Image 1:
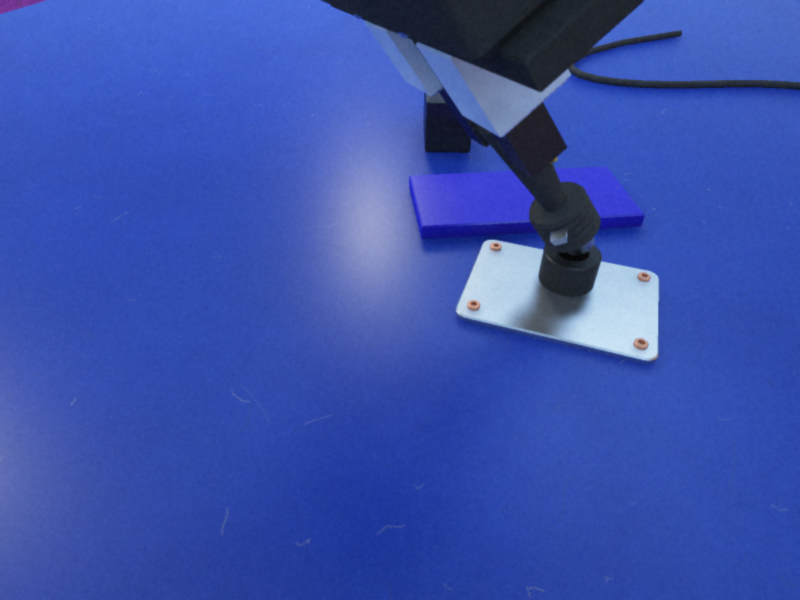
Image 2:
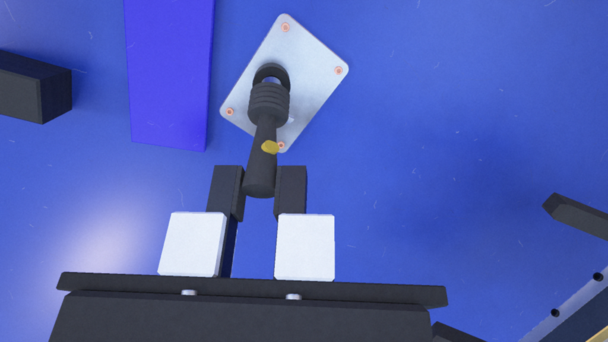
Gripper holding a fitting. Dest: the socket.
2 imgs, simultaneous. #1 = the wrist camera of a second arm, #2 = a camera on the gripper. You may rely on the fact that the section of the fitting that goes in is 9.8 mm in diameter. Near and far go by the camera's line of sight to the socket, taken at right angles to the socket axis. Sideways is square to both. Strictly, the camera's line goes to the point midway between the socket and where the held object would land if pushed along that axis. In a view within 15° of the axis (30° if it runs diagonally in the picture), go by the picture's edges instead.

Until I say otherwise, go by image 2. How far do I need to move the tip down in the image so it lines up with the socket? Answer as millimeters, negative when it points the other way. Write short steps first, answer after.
Tip at [271, 83], socket at [271, 86]
Gap along the axis ≈ 2.8 mm
Pushed straight in, it lands at [271, 82]
Its miss has a component of 4.3 px up in the image
Scale that way ≈ 2.04 px/mm
Offset = 4.3 / 2.04 = 2.1 mm
Answer: +2.1
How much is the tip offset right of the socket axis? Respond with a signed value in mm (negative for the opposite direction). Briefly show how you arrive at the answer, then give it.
Tip at [271, 83], socket at [271, 86]
Gap along the axis ≈ 2.8 mm
Pushed straight in, it lands at [271, 82]
Its miss has a component of 0.4 px right
Scale that way ≈ 2.01 px/mm
Offset = 0.4 / 2.01 = 0.2 mm
Answer: +0.2
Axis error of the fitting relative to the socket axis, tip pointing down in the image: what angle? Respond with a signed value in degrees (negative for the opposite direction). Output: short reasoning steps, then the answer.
Tip at [271, 83]
50 mm back along its center line: [261, 175]
If it were straight, that would be at [269, 116]
The difference has a component of 68.6 px down in the image
At about 2.4 px/mm, that's 68.6 / 2.4 = 28.6 mm
Its back end leans asin(28.6 / 50) = 35° that way, so its tip points up in the image
Answer: -35
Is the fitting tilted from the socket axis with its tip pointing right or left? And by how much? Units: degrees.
Right, 6°
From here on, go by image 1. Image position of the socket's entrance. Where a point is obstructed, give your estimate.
[572, 251]
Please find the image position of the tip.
[580, 244]
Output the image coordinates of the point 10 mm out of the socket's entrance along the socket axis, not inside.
[579, 226]
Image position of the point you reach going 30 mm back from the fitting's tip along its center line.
[542, 182]
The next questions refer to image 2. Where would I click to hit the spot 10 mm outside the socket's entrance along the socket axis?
[271, 91]
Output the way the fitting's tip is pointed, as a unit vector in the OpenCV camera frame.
[0.04, -0.89, 0.45]
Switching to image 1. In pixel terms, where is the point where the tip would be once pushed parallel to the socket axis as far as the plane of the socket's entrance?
[578, 251]
